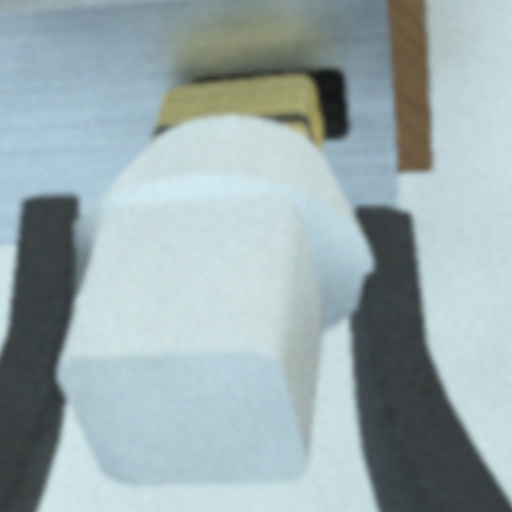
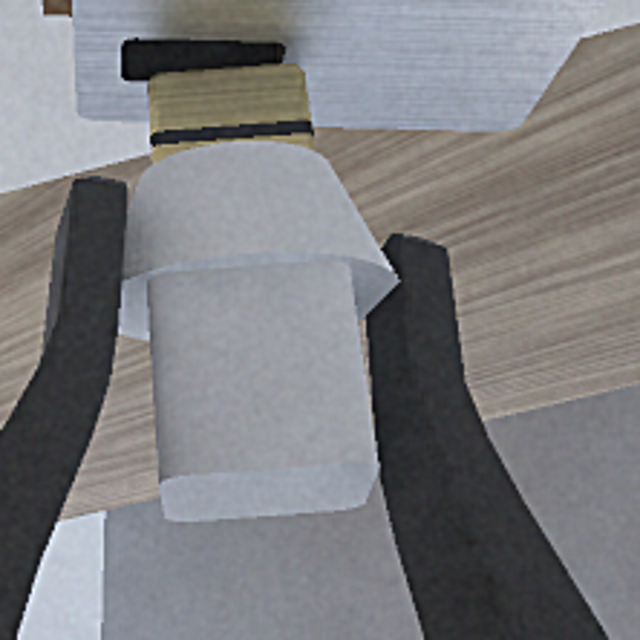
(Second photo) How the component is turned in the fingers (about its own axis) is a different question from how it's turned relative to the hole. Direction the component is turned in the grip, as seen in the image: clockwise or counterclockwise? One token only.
counterclockwise
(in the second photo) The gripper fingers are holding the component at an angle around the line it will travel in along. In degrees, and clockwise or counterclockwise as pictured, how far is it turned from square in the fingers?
16.3 degrees, counterclockwise
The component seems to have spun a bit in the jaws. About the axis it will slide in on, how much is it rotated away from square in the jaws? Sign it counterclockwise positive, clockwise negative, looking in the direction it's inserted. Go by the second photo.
16.3°
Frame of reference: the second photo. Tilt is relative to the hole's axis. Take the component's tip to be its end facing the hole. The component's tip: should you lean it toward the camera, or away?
toward
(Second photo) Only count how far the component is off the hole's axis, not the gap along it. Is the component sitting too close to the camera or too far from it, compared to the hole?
Too far
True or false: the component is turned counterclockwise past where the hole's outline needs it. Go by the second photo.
True
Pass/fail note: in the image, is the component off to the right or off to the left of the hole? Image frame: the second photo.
Off to the right
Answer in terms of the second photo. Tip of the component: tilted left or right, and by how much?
Left by 4.2°
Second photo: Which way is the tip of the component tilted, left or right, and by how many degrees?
Left, 4.2 degrees
